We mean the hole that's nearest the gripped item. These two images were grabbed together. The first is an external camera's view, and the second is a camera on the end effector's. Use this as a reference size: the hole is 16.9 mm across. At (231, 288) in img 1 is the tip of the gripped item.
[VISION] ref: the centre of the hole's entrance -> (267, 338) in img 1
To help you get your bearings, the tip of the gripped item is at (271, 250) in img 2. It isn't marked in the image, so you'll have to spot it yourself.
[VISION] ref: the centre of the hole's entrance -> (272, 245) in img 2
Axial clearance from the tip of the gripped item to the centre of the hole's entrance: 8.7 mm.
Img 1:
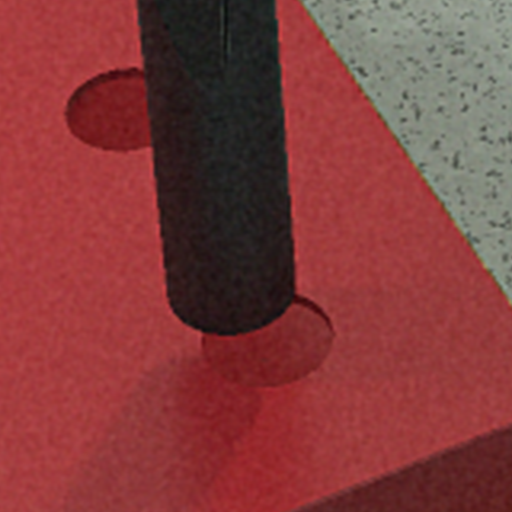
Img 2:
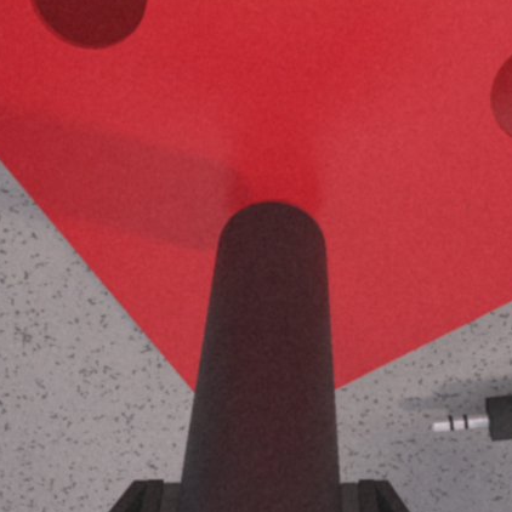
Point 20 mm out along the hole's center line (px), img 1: (258, 226)
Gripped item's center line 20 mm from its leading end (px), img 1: (221, 173)
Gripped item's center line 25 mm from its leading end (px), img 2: (267, 348)
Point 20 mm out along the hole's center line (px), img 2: (269, 314)
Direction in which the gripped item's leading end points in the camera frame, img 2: [0.00, -0.42, 0.91]
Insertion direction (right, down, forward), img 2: [0.00, -0.42, 0.91]
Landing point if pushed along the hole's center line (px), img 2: (273, 223)
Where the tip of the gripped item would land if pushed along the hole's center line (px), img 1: (236, 336)
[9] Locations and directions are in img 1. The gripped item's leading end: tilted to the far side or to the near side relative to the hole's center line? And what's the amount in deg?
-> 0°
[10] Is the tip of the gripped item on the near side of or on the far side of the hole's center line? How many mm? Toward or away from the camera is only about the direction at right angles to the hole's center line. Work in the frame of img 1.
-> Far side, 1.0 mm
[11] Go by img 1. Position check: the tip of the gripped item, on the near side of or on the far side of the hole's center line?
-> Far side
